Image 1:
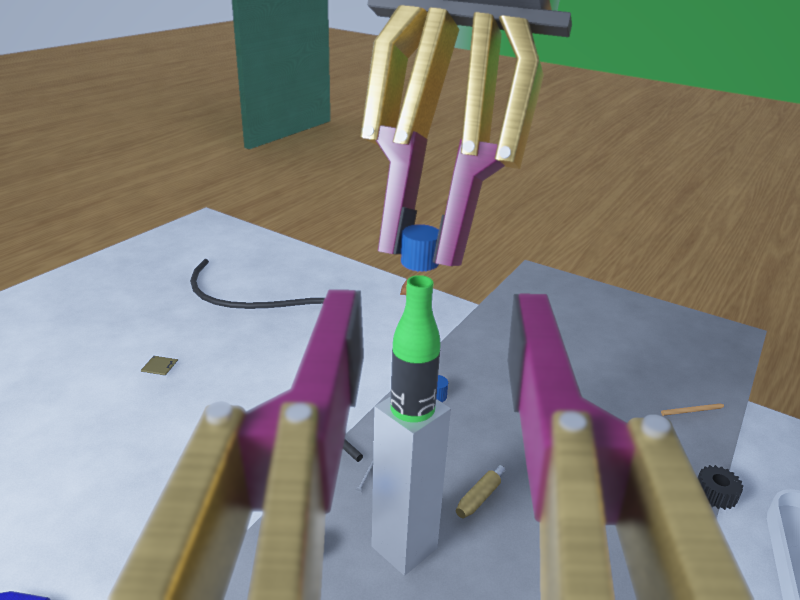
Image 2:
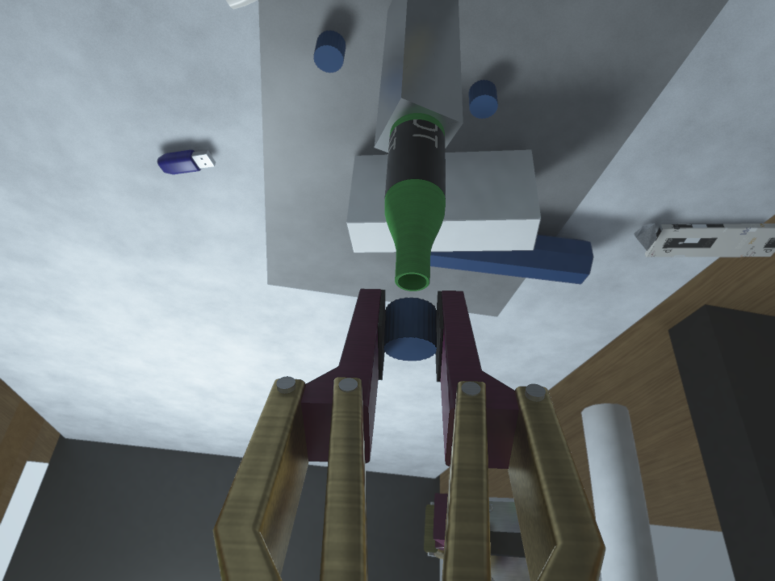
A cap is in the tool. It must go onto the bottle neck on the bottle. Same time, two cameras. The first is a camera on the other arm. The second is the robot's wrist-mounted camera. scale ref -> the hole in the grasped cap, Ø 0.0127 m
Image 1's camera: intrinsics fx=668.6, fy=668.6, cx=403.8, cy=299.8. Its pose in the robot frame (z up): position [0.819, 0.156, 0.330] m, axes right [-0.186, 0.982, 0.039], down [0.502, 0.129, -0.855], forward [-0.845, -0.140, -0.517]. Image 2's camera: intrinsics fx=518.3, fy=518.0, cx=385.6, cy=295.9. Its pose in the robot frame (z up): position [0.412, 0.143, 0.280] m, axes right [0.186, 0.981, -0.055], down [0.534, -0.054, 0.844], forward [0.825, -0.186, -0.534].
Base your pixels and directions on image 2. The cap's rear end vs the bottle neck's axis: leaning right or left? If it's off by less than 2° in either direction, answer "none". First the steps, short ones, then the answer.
Leading end at (411,310)
10 mm back along its center line: (410,337)
If it were straight, that would be at (410,337)
The difference has a component of 0.3 px right
At about 3.1 px/mm, that's 0.3 / 3.1 = 0.1 mm
Its rear end leans asin(0.1 / 10) = 1° that way, so its leading end points left
So: none
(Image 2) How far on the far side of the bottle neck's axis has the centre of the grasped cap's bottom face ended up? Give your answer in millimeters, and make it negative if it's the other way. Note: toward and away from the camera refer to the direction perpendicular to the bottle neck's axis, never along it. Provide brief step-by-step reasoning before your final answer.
Image 2: leading end at (411,310), bottle neck at (412,282)
Image 1: leading end at (420,262), bottle neck at (420,281)
Let g be the gap along the axis, d the offset away from image 2's camera, and s the offset to the right in image 2
s ≈ -0.1 mm
In image 2 it looks 9.6 mm out along the axis: 0.83 g + 0.56 d = 9.6
In image 1 it looks 8.5 mm out along the axis: 0.87 g - 0.47 d - 0.15 s = 8.5
Solving: g = 10.6 mm, d = 1.5 mm
So: +1.5
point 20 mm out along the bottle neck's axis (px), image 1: (422,241)
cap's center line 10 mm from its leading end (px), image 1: (421,241)
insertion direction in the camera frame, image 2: [0.05, -0.84, 0.53]
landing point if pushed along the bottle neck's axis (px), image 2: (411,284)
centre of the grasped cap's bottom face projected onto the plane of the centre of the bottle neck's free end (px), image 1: (418,282)
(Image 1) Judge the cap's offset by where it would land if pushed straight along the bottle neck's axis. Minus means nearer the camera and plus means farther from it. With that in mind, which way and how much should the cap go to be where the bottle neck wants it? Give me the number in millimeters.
+1.4 mm
